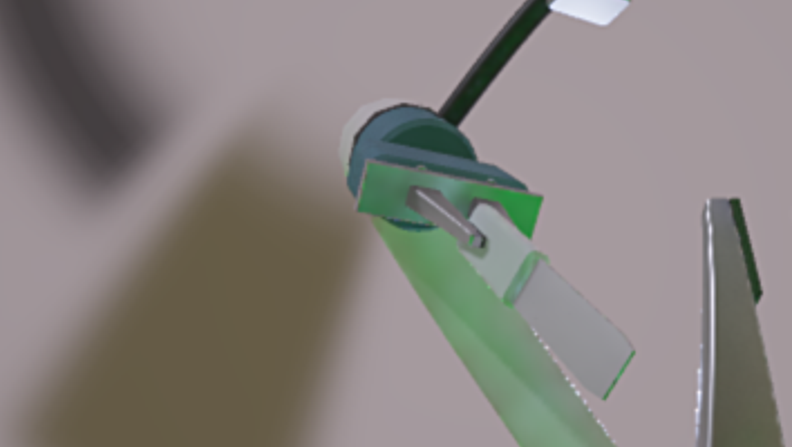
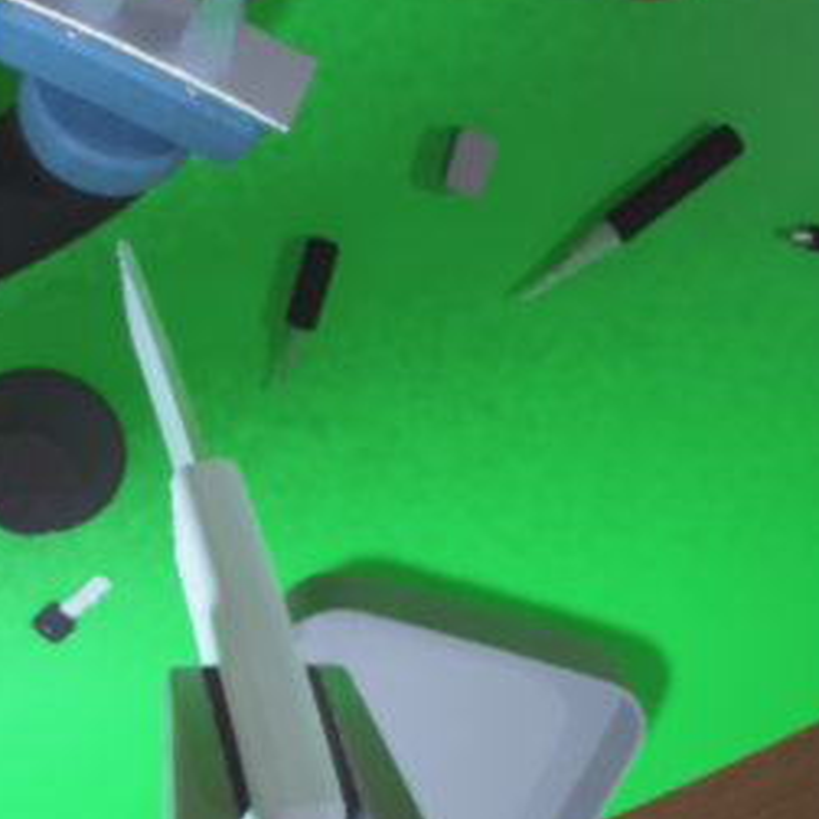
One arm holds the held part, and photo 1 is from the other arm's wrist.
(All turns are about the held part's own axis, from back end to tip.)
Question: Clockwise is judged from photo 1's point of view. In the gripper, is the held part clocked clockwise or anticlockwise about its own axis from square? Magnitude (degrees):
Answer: 15 deg clockwise
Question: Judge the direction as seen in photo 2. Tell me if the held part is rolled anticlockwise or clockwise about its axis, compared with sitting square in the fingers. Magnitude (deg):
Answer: 15 deg anticlockwise
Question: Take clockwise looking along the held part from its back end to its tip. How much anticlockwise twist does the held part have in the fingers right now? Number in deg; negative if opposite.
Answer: 15
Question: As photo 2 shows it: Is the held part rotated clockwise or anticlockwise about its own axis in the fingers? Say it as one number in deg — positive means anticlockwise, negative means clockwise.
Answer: 15
